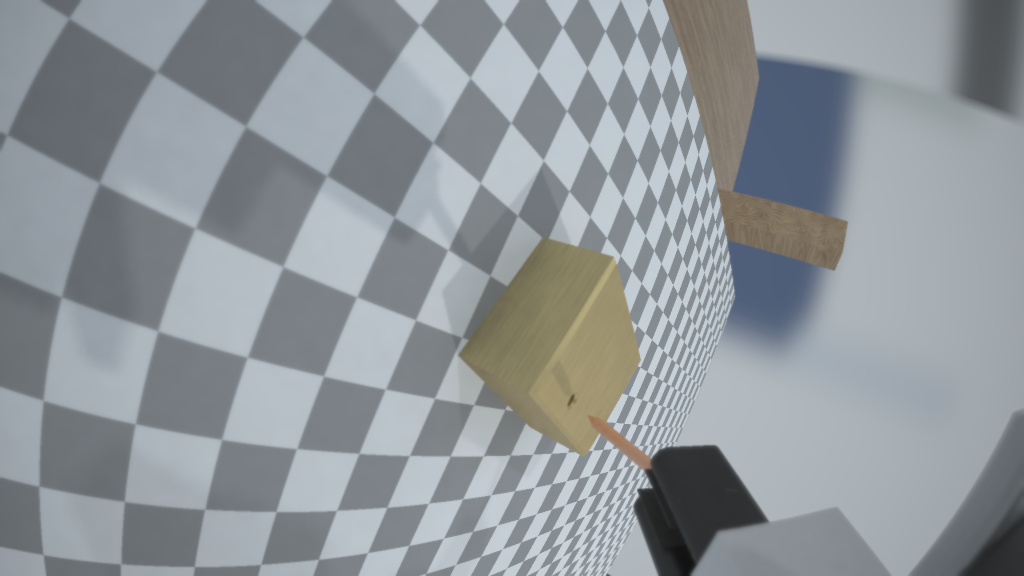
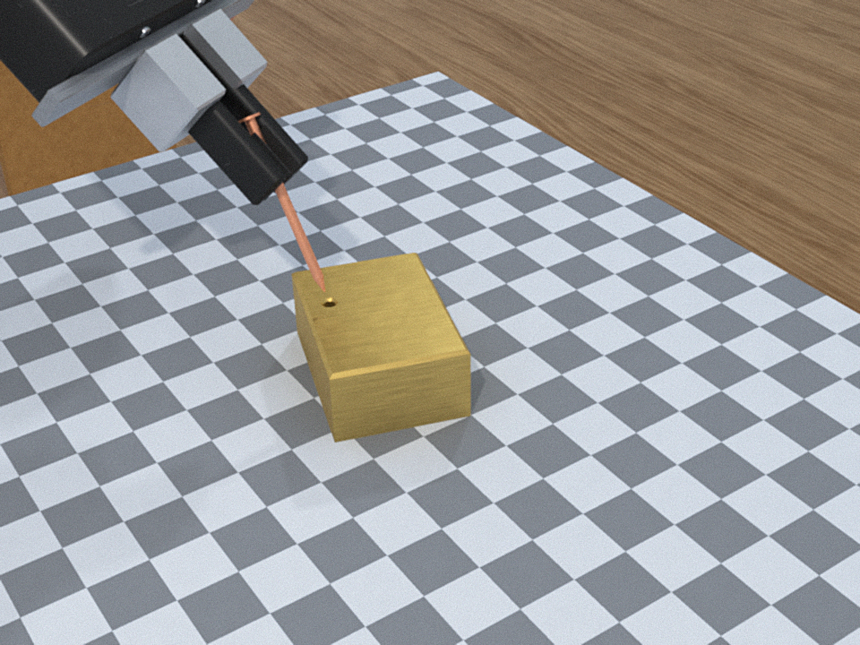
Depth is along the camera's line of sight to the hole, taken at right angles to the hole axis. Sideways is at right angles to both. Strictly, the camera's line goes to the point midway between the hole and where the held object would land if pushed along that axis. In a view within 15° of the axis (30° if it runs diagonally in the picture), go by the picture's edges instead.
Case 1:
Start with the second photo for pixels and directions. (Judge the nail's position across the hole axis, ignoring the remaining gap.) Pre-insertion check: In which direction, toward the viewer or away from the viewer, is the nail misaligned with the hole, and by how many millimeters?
Toward the viewer, 2.5 mm
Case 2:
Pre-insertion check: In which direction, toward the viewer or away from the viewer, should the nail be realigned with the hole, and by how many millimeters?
Away from the viewer, 2.5 mm
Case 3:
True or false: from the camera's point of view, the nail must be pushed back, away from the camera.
True
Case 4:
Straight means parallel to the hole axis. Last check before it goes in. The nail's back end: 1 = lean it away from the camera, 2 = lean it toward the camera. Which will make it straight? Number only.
2
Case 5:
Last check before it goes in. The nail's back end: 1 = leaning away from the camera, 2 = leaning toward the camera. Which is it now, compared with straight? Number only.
1
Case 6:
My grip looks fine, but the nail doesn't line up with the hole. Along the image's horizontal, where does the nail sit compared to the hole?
To the left of it.
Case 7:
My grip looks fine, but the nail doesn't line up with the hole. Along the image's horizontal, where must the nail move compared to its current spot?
To the right of it.
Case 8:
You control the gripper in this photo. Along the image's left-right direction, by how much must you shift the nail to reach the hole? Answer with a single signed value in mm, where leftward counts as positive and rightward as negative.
-1.5 mm
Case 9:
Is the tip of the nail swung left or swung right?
It's swung right.
